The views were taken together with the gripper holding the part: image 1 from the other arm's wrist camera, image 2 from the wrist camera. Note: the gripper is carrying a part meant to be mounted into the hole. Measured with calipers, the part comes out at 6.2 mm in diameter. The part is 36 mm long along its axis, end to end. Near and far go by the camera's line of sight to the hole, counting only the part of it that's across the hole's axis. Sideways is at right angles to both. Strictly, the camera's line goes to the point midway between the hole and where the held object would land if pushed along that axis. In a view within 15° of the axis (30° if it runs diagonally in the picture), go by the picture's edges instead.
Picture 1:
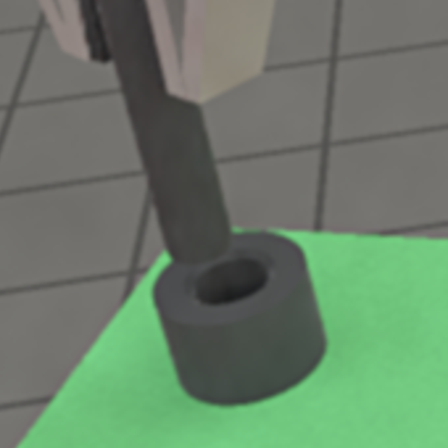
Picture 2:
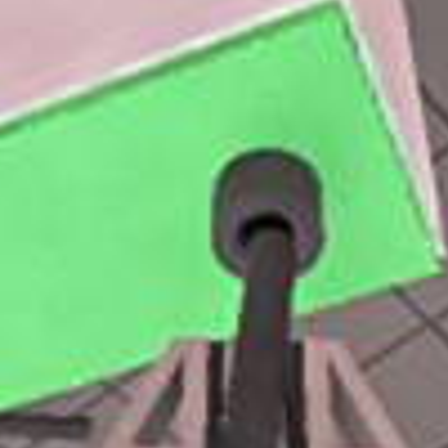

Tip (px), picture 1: (200, 242)
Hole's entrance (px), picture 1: (229, 276)
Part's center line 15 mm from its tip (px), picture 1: (165, 114)
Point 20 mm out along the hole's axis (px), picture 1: (178, 100)
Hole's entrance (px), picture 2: (268, 239)
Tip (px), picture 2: (272, 251)
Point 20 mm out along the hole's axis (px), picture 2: (269, 340)
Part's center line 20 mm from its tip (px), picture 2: (260, 352)
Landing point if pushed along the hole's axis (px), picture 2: (272, 228)
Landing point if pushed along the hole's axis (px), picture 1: (212, 284)

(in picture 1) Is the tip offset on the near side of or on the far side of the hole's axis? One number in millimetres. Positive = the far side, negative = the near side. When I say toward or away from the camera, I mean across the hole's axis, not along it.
-0.5

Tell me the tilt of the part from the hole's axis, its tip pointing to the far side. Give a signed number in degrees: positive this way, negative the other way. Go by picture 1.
5

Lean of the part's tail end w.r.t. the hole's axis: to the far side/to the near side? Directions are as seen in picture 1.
Near side

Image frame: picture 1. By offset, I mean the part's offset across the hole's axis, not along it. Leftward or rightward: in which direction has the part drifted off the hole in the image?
Leftward

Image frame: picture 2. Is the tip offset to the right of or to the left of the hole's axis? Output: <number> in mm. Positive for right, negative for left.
0.6
